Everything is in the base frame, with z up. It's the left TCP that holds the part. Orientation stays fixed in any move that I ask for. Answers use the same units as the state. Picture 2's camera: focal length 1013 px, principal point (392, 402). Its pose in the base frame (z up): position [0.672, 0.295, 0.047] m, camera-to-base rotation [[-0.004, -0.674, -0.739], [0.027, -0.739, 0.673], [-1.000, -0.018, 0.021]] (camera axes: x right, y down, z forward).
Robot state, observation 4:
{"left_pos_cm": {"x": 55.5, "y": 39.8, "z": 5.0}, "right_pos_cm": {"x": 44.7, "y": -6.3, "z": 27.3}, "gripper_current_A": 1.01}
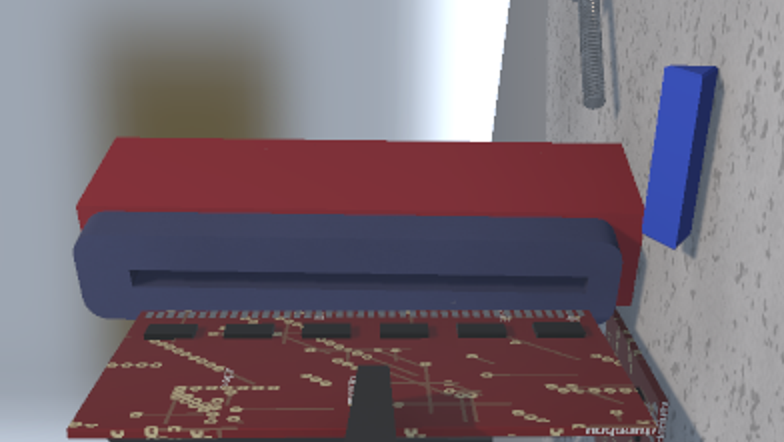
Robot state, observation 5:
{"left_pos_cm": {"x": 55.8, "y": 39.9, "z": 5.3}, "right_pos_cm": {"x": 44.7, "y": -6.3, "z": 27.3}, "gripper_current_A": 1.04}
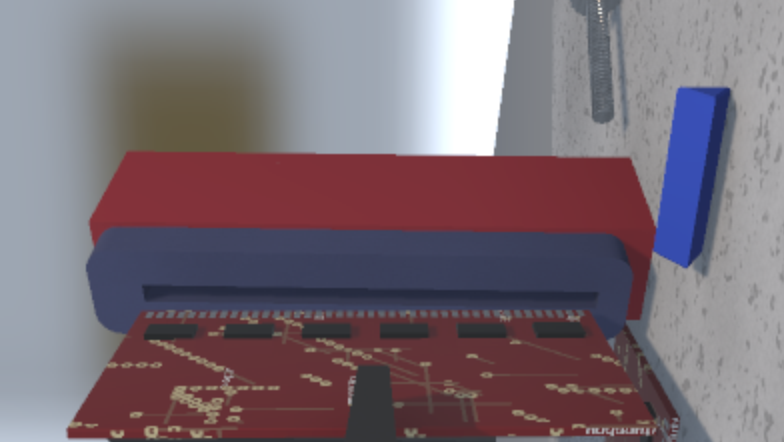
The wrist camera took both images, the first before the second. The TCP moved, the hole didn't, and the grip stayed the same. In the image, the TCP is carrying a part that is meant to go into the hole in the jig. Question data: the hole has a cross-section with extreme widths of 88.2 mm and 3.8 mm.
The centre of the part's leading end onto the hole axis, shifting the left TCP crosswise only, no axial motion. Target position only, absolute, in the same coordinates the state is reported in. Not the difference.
{"x": 56.0, "y": 39.9, "z": 5.2}
